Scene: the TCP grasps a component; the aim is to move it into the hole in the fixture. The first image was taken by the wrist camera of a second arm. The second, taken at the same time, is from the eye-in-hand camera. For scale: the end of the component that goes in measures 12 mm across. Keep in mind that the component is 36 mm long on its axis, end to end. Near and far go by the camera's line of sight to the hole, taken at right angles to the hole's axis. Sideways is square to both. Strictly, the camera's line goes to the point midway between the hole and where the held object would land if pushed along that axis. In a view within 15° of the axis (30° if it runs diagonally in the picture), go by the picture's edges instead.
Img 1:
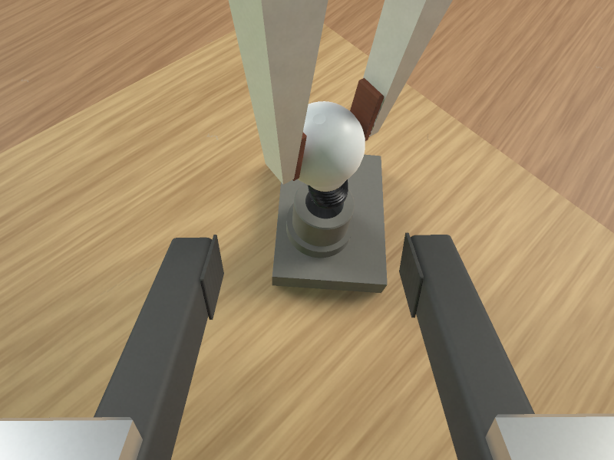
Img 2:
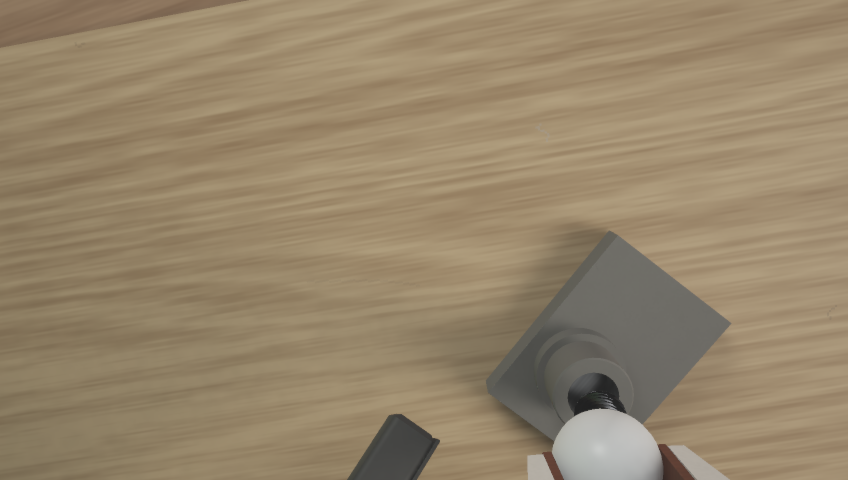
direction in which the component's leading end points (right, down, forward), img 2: [0.22, -0.12, 0.97]
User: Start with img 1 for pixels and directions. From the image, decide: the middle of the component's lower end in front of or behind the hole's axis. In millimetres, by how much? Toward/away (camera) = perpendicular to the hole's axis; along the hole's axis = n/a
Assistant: in front, 1 mm
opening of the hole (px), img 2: (593,397)
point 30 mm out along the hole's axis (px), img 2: (630,459)
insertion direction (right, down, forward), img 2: [0.03, -0.16, 0.99]
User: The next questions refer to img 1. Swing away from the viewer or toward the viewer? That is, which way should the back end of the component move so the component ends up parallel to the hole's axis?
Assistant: away
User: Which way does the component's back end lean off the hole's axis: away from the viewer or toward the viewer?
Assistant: toward
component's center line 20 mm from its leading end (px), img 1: (324,156)
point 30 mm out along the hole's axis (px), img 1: (337,141)
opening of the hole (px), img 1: (324,201)
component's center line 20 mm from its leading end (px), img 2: (604,452)
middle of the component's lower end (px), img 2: (599,413)
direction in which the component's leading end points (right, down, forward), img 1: [0.11, 0.38, 0.92]
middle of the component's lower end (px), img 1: (328,192)
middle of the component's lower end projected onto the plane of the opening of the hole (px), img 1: (326,204)
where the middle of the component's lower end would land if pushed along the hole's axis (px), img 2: (592,401)
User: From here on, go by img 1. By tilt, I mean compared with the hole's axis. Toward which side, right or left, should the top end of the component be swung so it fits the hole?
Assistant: right
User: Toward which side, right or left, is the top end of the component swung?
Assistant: left
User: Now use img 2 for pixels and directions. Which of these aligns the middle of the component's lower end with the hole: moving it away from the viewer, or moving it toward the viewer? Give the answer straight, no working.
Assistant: toward
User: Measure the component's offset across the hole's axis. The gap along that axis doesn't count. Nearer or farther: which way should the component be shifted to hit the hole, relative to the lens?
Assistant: Nearer
